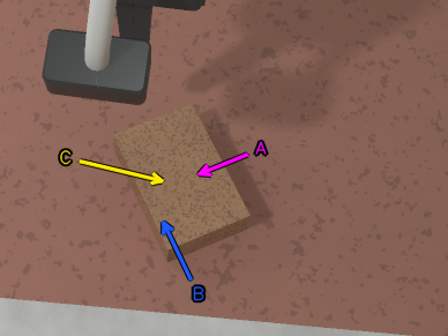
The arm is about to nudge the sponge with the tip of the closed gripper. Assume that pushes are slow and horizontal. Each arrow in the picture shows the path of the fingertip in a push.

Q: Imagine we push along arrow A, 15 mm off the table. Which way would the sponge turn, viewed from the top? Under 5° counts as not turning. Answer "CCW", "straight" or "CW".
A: straight
